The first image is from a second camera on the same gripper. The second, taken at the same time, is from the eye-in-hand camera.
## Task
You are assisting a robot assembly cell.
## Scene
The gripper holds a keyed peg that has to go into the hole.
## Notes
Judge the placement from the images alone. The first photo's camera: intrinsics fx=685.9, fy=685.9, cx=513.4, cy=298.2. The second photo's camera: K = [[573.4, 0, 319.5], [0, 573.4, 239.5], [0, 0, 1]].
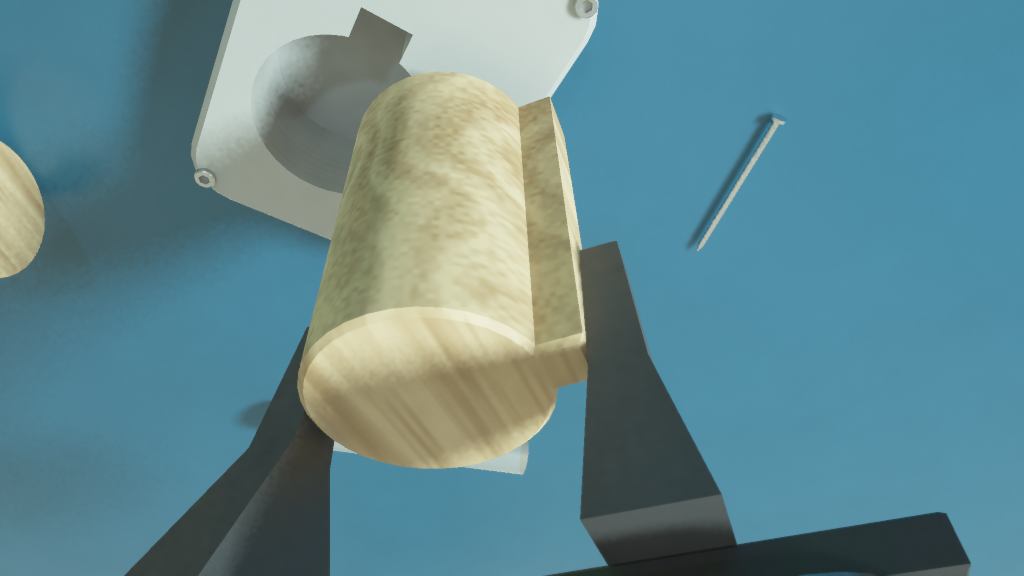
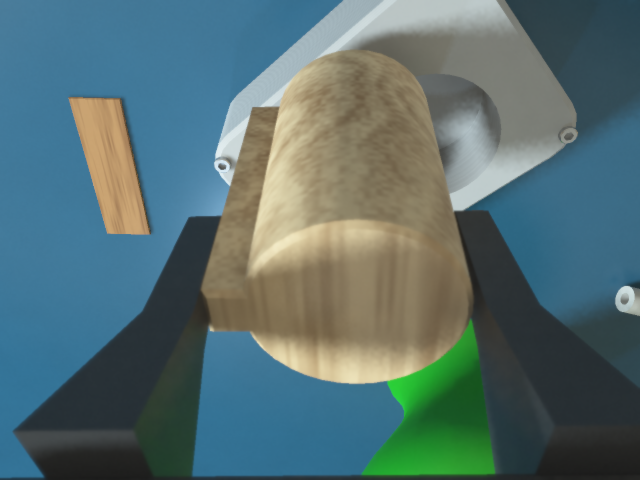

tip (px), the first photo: (446, 152)
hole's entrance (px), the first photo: (342, 121)
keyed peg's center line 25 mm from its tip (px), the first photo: (442, 219)
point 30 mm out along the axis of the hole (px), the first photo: (316, 196)
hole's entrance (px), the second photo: (428, 141)
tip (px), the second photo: (353, 121)
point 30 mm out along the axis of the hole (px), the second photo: (443, 202)
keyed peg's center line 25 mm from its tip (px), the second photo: (353, 171)
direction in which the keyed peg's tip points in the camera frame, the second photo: [0.04, -0.63, 0.77]
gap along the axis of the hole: 8.5 mm
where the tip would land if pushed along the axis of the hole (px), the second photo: (352, 106)
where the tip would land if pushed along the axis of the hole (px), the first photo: (449, 133)

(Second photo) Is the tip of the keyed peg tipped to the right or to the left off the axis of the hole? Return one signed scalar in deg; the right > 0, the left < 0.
1

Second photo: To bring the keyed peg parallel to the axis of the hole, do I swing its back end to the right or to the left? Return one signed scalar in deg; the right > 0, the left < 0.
1

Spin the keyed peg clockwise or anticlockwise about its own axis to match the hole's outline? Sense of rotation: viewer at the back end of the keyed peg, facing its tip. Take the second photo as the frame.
anticlockwise

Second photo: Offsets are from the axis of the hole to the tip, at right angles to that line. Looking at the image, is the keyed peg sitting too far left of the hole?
Yes

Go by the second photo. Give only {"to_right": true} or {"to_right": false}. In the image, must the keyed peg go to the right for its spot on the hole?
{"to_right": true}

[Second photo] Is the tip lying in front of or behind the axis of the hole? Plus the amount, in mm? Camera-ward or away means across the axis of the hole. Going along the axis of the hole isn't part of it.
in front, 15.6 mm

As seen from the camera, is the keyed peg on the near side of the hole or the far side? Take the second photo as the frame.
near

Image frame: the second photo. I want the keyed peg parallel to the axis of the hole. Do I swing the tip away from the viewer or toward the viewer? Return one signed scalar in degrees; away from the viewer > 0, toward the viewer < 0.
-1

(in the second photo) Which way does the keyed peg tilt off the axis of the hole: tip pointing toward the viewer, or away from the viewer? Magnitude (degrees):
away, 1°

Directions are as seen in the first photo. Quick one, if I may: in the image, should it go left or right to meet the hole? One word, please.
left

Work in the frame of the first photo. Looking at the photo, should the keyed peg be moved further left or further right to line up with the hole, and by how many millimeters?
Further left, 24.8 mm
